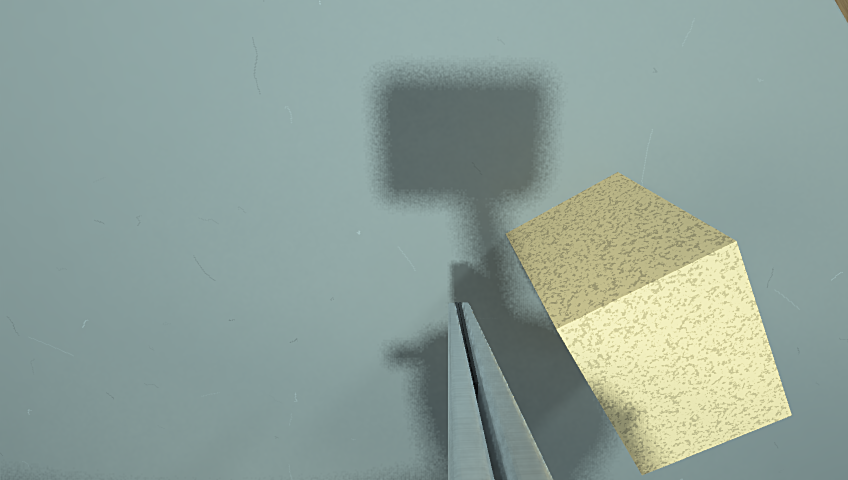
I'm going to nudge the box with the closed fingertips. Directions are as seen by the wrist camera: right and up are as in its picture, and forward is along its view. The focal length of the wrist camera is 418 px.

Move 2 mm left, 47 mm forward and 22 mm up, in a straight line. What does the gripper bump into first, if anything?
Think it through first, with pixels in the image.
Path of the gripper's tip: (457, 312) to (445, 250)
Height above the table: 73 mm to 21 mm
Nothing is in the way.
Answer: Nothing
